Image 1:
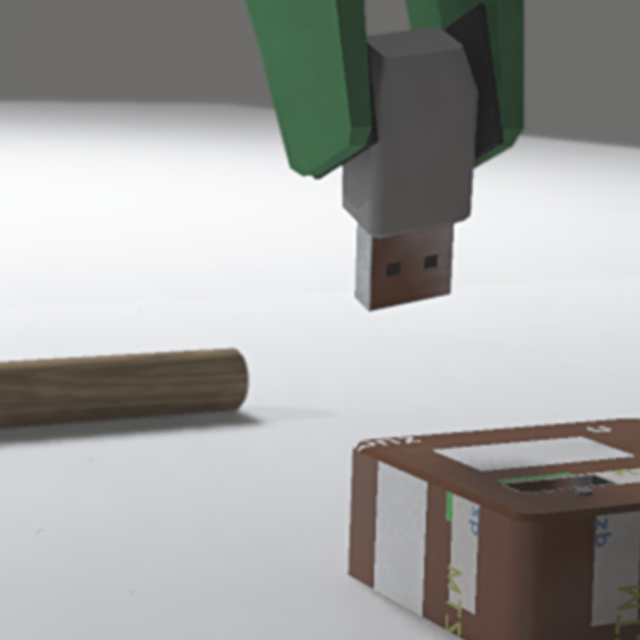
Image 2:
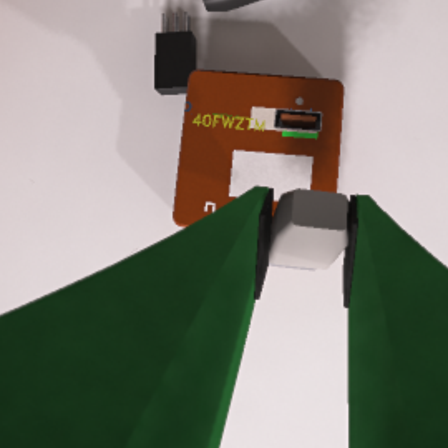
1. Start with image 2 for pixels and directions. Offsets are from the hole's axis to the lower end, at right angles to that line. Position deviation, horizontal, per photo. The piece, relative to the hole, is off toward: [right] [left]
Left

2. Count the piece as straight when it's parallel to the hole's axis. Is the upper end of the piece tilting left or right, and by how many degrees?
Right, 11 degrees

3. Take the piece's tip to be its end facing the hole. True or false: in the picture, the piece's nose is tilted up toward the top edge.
False

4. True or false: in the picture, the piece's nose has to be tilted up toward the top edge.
True

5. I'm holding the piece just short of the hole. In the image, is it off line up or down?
down
